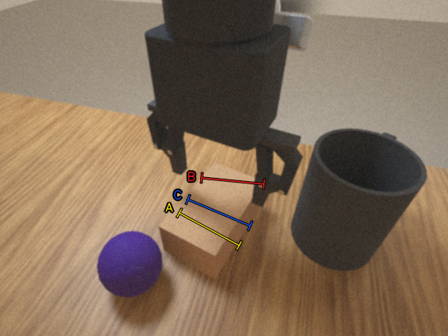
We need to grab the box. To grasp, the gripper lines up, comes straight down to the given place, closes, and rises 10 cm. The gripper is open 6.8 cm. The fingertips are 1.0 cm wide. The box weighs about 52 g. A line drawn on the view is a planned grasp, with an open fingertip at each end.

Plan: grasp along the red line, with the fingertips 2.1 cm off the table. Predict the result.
It slips out as the fingers close.
